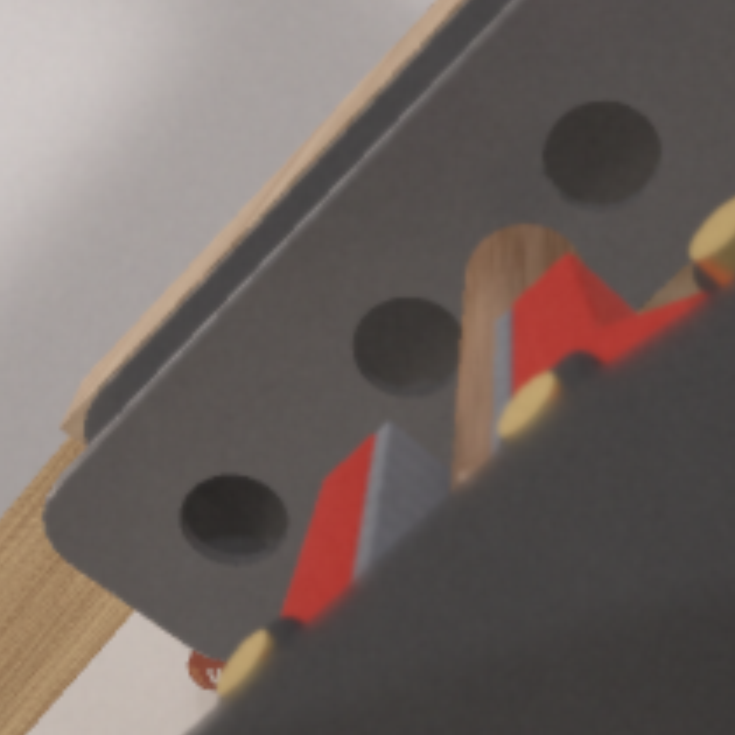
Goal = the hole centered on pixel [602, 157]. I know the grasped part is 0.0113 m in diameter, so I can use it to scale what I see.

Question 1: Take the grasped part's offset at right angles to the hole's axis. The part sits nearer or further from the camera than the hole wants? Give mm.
Further, 7.0 mm.
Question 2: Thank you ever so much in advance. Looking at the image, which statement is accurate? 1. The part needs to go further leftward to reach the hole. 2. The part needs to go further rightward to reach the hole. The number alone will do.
2
